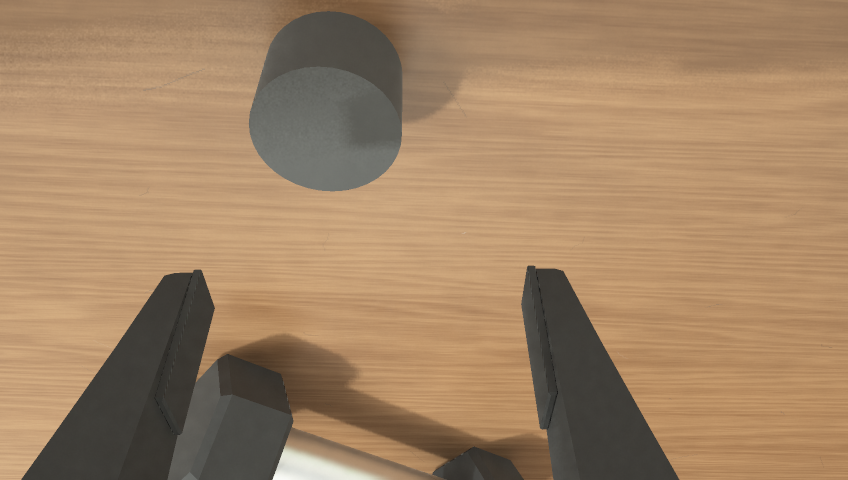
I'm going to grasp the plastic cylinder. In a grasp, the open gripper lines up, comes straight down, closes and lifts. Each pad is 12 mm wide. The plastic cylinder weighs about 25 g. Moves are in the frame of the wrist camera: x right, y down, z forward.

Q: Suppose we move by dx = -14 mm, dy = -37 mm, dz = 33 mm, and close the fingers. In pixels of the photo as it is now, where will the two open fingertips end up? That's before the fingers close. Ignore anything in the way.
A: (196, 129) and (448, 126)

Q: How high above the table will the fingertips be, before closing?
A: 23 mm

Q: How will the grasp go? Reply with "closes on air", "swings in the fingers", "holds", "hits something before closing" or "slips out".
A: holds

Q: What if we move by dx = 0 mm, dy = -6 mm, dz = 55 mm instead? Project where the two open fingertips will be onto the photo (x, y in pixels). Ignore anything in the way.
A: (272, 251) and (494, 249)

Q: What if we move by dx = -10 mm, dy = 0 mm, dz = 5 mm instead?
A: (166, 286) and (470, 283)

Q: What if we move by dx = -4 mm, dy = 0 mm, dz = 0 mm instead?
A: (186, 288) and (501, 284)

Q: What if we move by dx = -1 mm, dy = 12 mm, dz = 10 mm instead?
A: (220, 339) and (512, 335)
